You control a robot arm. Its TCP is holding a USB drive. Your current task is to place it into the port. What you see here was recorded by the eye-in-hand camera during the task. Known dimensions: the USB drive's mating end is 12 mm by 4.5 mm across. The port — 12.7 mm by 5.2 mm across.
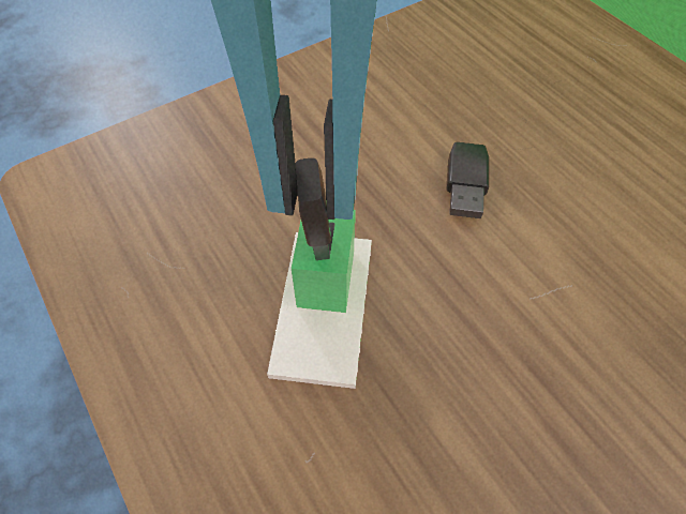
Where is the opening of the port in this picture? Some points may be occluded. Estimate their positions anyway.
(324, 238)
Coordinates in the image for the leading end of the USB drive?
(321, 242)
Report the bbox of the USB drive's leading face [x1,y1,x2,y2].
[312, 225, 330, 261]
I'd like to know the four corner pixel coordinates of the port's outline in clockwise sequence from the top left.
(318, 221), (335, 222), (330, 256), (313, 254)
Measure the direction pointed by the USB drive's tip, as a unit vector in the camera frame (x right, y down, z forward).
[0.07, 0.46, 0.89]
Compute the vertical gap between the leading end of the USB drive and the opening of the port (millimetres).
0.9
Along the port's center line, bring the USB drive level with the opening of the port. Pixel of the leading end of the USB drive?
(321, 244)
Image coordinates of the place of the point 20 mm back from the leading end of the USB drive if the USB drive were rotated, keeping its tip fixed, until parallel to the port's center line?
(318, 202)
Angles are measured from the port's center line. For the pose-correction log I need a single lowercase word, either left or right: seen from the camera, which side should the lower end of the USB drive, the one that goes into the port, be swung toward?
left
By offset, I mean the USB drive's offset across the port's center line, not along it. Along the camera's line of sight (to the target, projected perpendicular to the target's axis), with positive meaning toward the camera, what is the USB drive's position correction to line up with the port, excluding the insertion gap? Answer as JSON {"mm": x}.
{"mm": -2.3}
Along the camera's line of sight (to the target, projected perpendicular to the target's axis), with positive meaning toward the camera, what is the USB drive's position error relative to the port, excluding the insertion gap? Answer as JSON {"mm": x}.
{"mm": 2.3}
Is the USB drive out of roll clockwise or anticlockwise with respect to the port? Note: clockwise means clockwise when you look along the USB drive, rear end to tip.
Anticlockwise
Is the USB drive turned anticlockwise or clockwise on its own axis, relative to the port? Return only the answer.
Anticlockwise
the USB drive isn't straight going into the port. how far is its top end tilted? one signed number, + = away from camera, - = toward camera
-6°
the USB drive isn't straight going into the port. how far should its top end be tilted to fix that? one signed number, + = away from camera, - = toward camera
+6°
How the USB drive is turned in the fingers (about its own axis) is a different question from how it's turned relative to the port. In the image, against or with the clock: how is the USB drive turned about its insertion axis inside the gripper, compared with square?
against the clock
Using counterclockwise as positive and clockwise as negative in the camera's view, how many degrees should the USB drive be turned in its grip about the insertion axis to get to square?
-14°
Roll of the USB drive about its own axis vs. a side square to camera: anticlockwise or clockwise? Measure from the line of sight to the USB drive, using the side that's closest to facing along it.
Clockwise
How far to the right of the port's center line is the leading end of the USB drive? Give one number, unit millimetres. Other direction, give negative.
-1.1
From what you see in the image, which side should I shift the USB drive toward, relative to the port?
The right
